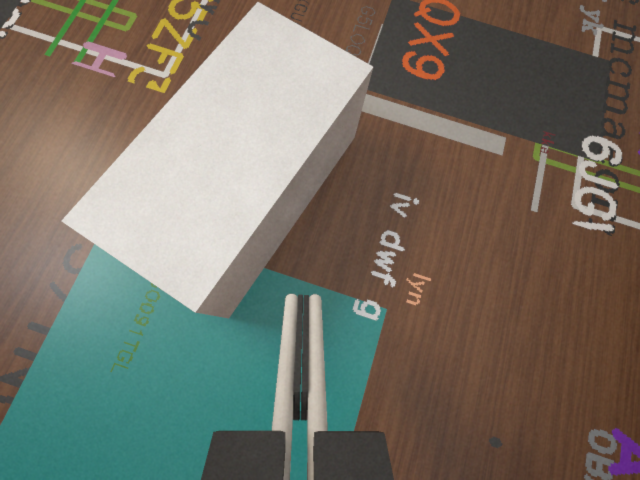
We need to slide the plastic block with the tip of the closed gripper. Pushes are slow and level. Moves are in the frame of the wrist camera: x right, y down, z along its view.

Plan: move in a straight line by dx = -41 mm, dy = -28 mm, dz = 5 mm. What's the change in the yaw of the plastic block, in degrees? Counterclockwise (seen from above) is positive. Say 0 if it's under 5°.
-18
